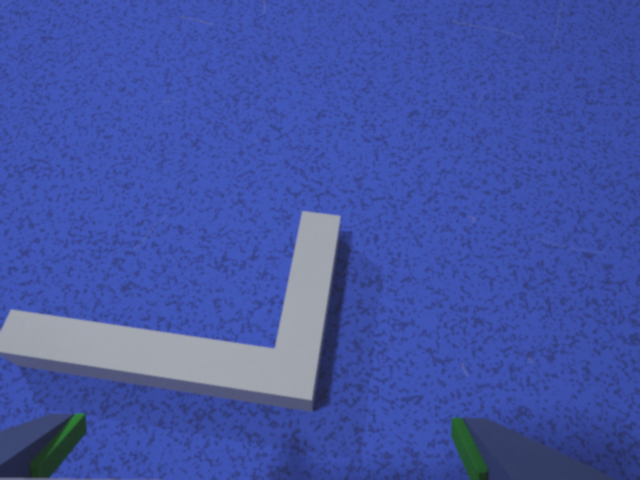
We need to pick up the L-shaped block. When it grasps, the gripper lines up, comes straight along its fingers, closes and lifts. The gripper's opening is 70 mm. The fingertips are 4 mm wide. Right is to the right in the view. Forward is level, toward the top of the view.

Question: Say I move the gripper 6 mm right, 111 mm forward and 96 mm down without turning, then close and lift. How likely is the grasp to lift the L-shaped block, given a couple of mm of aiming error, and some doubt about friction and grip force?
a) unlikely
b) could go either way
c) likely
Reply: b

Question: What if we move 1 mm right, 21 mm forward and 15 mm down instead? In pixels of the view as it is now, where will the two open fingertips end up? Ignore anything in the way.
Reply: (133, 342) and (429, 345)
